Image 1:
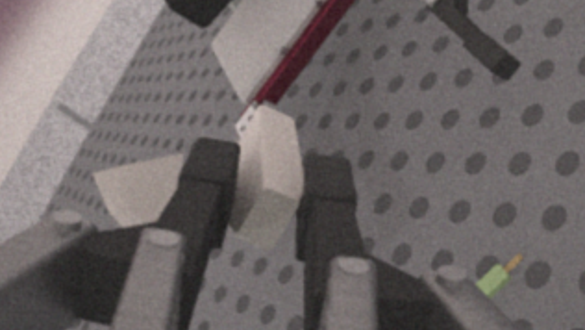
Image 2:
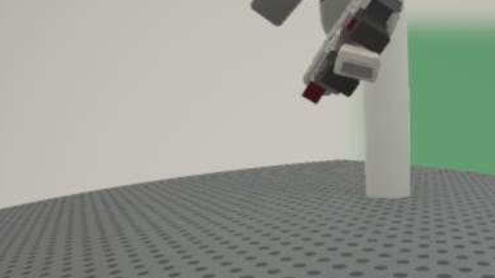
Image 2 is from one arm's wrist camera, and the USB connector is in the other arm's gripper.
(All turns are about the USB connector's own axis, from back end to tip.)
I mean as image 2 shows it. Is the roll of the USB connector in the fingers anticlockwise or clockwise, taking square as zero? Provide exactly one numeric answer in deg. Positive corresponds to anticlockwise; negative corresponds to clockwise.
19.4
